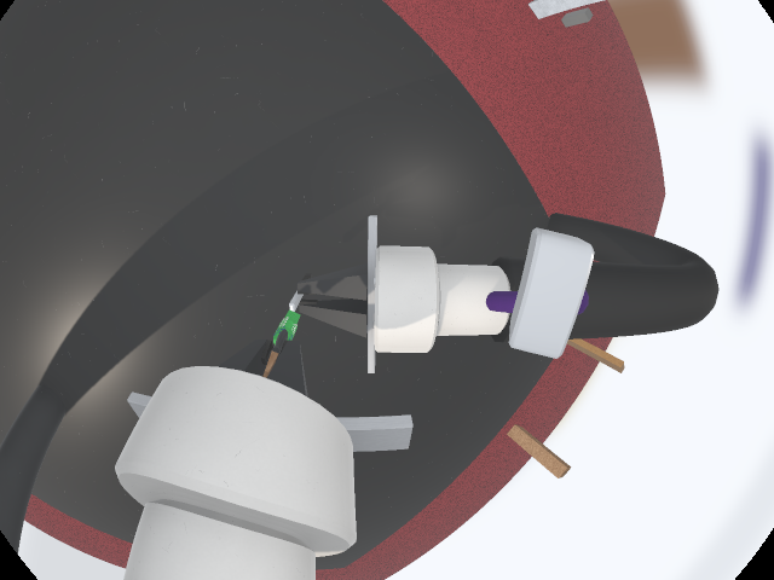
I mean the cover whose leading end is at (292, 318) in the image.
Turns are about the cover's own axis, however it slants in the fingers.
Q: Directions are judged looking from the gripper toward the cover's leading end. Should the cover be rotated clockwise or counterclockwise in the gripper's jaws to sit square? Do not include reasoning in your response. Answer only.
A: counterclockwise
